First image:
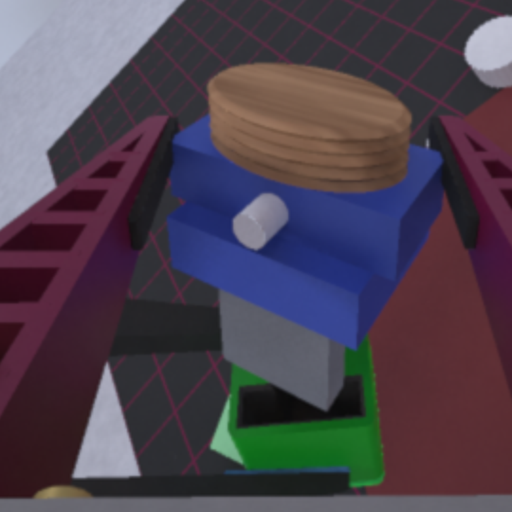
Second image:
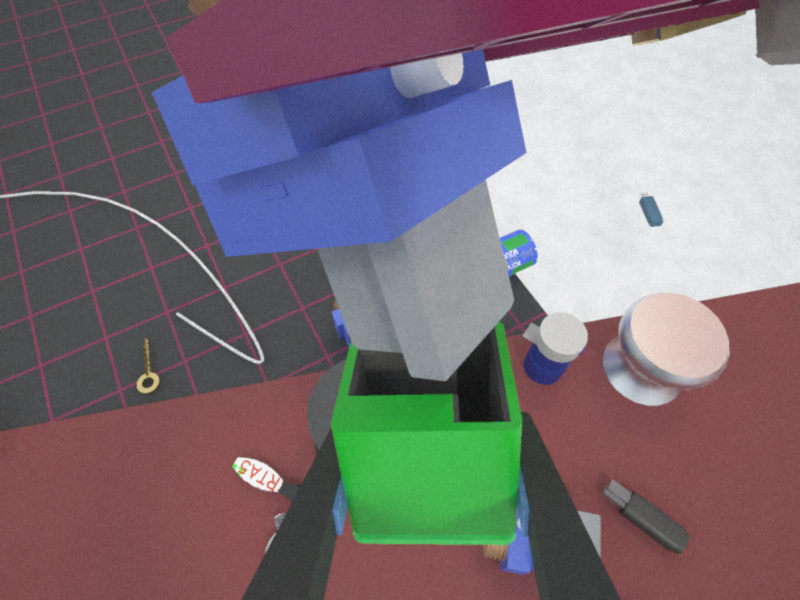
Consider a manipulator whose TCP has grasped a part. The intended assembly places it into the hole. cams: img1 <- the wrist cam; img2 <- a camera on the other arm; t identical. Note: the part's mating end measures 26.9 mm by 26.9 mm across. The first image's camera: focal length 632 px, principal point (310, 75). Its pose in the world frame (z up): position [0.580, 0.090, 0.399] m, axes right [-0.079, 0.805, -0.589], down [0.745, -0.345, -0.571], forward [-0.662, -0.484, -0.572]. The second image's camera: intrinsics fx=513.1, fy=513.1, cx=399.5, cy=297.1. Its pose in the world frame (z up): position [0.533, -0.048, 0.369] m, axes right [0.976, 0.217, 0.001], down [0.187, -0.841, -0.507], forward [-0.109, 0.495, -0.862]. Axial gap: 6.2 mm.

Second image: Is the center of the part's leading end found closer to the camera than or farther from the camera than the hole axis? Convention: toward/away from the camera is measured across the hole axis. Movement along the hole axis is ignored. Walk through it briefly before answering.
The second image: tip at (424, 337), hole at (426, 369)
The first image: tip at (304, 344), hole at (300, 359)
Let g be the gap along the axis, d the offset away from the second image's camera, and s the offset to the right in the second image
s ≈ 0.0 mm
In the second image it looks 6.1 mm out along the axis: 0.78 g + 0.63 d = 6.1
In the first image it looks 2.0 mm across the axis (right is positive): 0.98 d - 0.19 s = 2.0
Solving: g = 6.2 mm, d = 2.0 mm
Answer: farther
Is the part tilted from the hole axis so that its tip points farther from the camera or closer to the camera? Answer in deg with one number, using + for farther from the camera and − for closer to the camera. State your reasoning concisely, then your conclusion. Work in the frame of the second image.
If it were straight, the part would be seen about 55° from end-on
It's seen about 65° from end-on
Its tail end leans 65 - 55 = 10° farther from the camera, so its tip points closer to the camera
Answer: -10
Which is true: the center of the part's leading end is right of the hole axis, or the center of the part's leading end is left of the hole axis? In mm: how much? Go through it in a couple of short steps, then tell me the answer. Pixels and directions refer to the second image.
Tip at (424, 337), hole at (426, 369)
Gap along the axis ≈ 6.2 mm
Pushed straight in, it lands at (425, 362)
Its miss has a component of 0.1 px left
Scale that way ≈ 5.03 px/mm
Offset = 0.1 / 5.03 = 0.0 mm
Answer: 0.0 mm
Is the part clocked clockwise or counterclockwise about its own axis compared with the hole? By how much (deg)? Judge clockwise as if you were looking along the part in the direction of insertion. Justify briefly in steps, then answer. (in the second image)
Across its tip, its midline runs from (375, 334) to (481, 340)
Matched to the hole, that would run from (362, 351) to (488, 322)
So it's rolled about 31° clockwise
Answer: clockwise, 31 degrees
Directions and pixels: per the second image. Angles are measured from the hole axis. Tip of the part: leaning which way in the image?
Right
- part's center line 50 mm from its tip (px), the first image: (304, 162)
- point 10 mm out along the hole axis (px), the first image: (293, 337)
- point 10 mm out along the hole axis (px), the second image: (423, 327)
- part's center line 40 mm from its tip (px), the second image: (359, 130)
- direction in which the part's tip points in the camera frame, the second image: [0.29, 0.89, 0.35]
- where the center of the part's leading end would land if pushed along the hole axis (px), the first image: (308, 358)
